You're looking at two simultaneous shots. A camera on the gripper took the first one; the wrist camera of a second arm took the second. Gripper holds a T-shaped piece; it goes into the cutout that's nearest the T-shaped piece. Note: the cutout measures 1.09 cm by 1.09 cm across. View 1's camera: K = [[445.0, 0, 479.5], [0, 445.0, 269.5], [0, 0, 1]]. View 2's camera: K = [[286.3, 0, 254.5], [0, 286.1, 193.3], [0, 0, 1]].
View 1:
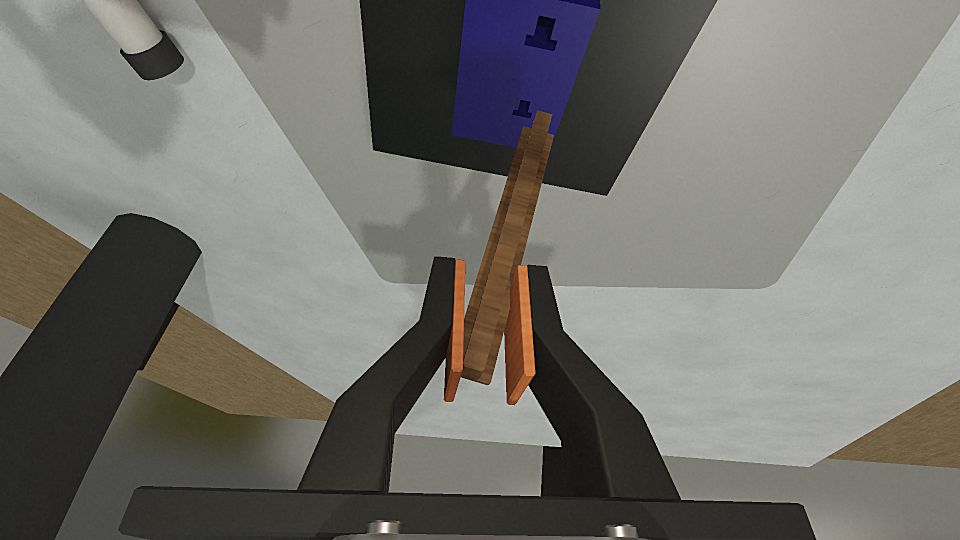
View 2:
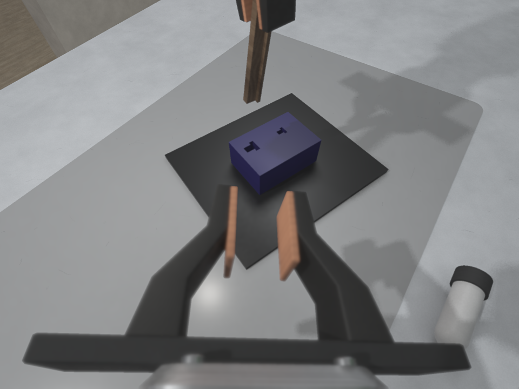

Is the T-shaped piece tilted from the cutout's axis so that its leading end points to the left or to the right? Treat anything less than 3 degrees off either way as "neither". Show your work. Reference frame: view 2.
Leading end at (250, 100)
30 mm back along its center line: (255, 61)
If it were straight, that would be at (249, 59)
The difference has a component of 6.1 px to the right
At about 1.65 px/mm, that's 6.1 / 1.65 = 3.7 mm
Its back end leans asin(3.7 / 30) = 7° that way, so its leading end points to the left
Answer: Left
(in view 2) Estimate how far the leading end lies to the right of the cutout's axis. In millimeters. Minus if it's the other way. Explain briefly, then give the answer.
Leading end at (250, 100), cutout at (250, 147)
Gap along the axis ≈ 43.6 mm
Pushed straight in, it lands at (251, 144)
Its miss has a component of 1.1 px to the right
Scale that way ≈ 1.23 px/mm
Offset = 1.1 / 1.23 = 0.9 mm
Answer: 0.9
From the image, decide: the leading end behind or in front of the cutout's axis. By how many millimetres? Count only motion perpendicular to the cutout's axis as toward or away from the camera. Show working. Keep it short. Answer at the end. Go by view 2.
View 2: leading end at (250, 100), cutout at (250, 147)
View 1: leading end at (540, 123), cutout at (543, 33)
Let g be the gap along the axis, d the offset away from view 2's camera, and s the offset to the right in view 2
s ≈ 0.9 mm
In view 2 it looks 32.4 mm out along the axis: 0.69 g + 0.73 d = 32.4
In view 1 it looks 1.9 mm across the axis (right is positive): 0.73 d - 0.68 s = 1.9
Solving: g = 43.3 mm, d = 3.4 mm
Answer: Behind, 3.4 mm
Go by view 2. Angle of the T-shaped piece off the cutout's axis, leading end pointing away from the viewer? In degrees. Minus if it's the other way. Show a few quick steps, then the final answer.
Leading end at (250, 100)
30 mm back along its center line: (255, 61)
If it were straight, that would be at (249, 59)
The difference has a component of 1.8 px toward the viewer
At about 0.93 px/mm, that's 1.8 / 0.93 = 1.9 mm
Its back end leans asin(1.9 / 30) = 4° that way, so its leading end points away from the viewer
Answer: 4
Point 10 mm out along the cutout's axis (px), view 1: (541, 49)
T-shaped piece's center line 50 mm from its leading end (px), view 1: (501, 264)
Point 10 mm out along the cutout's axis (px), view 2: (250, 138)
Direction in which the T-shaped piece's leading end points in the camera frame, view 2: [-0.11, 0.51, 0.86]
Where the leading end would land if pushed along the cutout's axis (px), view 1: (547, 41)
